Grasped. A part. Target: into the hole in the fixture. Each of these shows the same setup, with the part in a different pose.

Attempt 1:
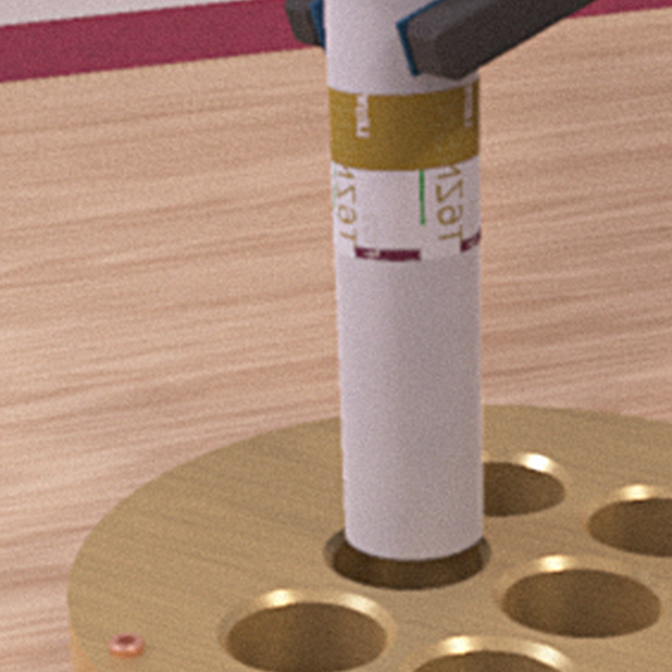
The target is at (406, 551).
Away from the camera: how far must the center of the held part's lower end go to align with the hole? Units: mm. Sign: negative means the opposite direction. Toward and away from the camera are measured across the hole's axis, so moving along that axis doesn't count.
-4.0

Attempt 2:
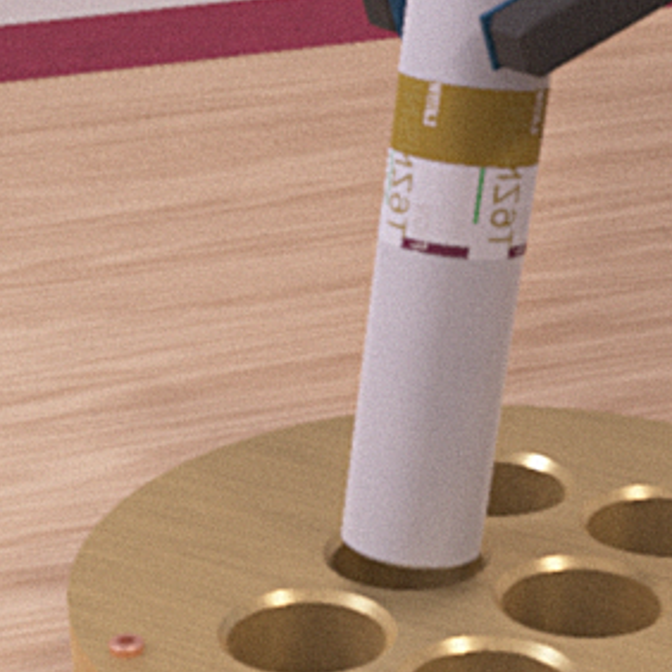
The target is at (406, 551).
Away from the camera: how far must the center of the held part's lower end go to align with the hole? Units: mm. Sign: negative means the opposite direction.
3.4

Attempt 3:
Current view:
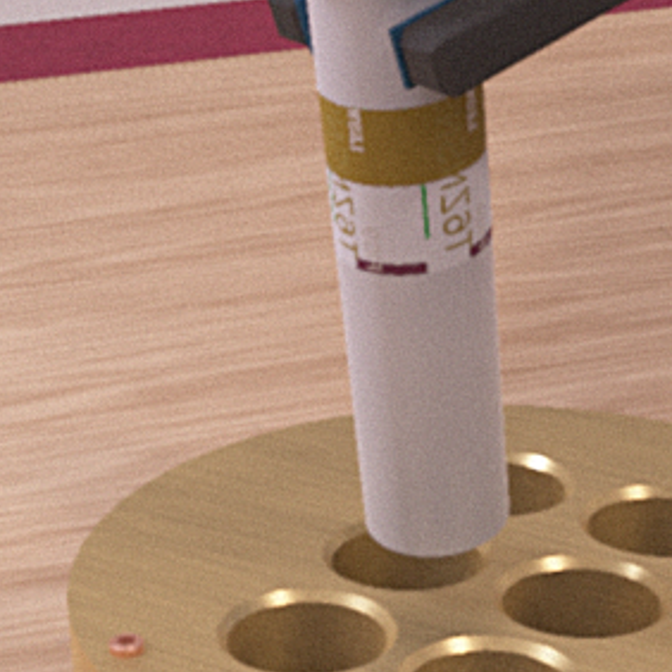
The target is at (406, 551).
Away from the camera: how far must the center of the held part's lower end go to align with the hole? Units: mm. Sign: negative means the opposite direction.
9.7

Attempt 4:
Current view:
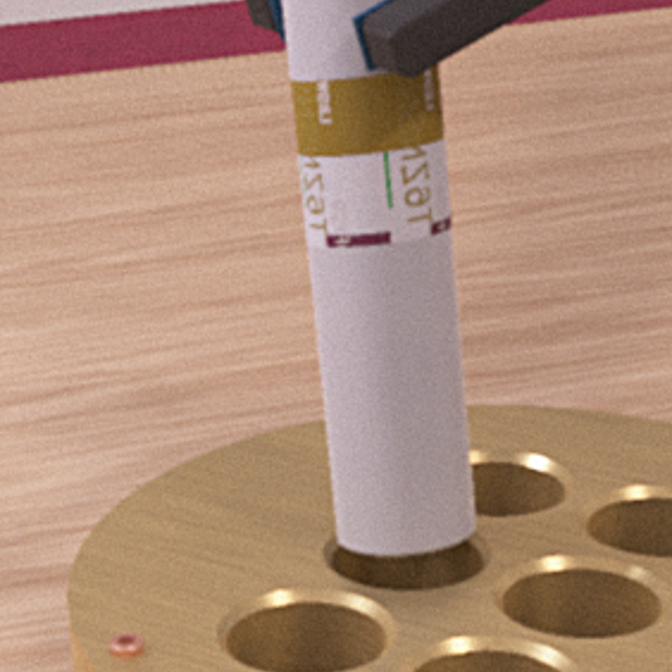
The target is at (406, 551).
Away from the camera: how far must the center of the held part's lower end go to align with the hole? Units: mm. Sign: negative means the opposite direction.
0.0

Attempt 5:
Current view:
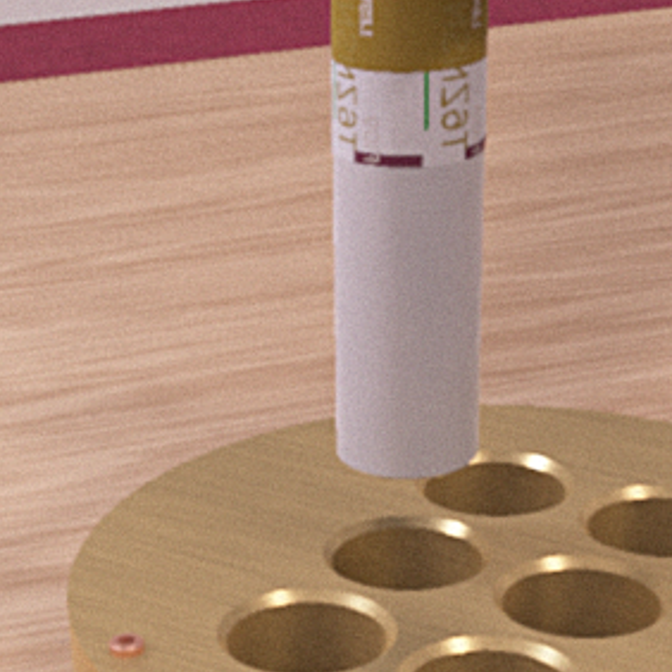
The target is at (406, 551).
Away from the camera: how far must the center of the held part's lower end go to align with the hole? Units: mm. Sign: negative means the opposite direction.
0.0

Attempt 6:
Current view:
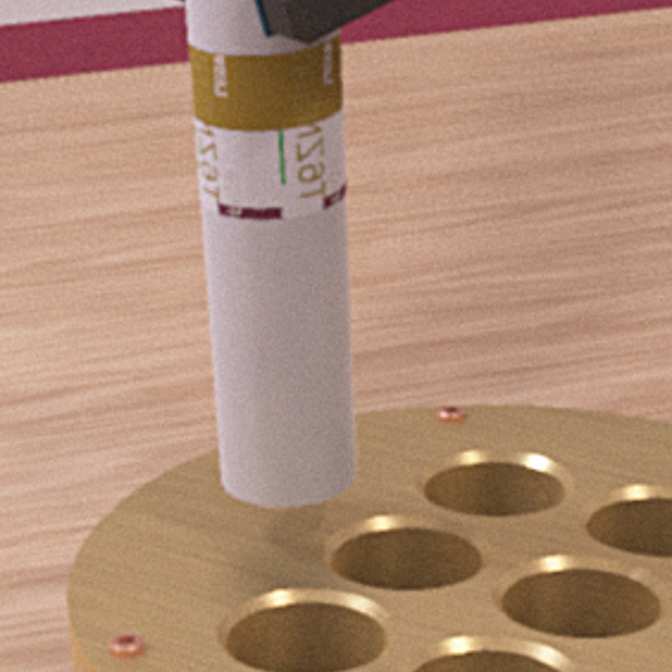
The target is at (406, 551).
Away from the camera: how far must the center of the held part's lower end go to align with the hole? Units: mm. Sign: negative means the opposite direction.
-11.6

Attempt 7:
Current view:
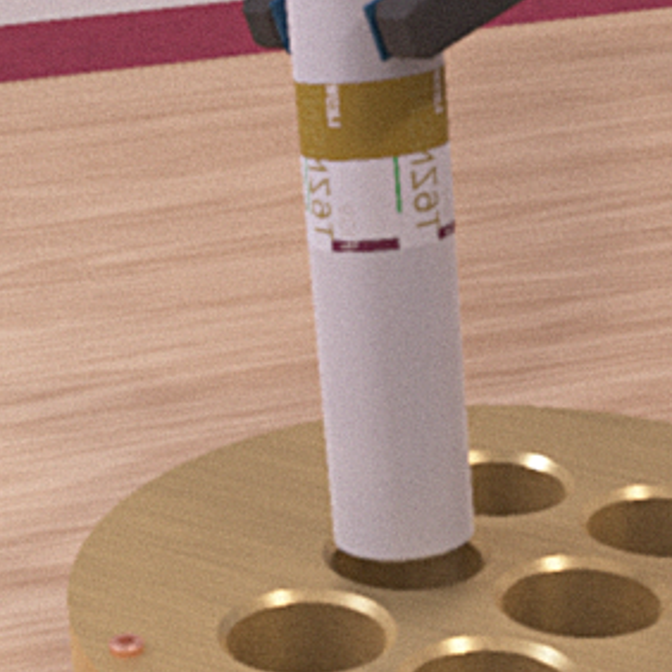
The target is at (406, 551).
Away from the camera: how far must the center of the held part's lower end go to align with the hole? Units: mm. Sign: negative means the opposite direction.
2.6

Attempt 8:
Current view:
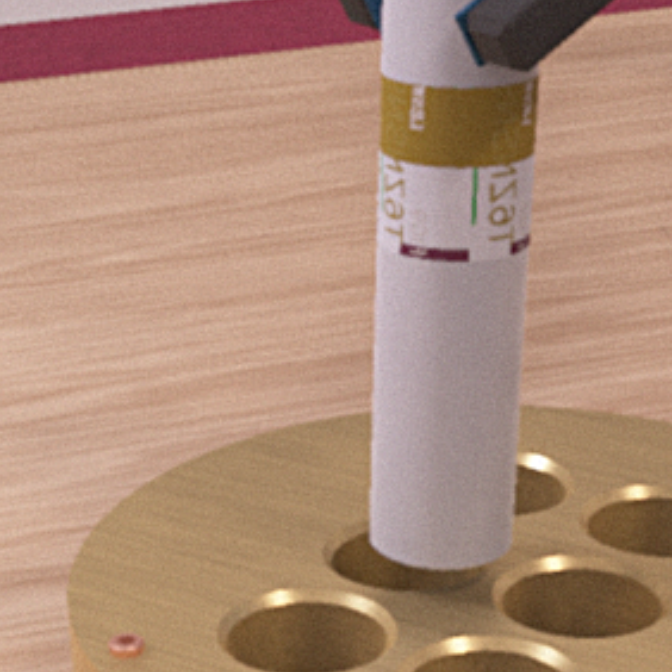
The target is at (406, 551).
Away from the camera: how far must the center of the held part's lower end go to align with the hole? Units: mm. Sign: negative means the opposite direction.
8.5
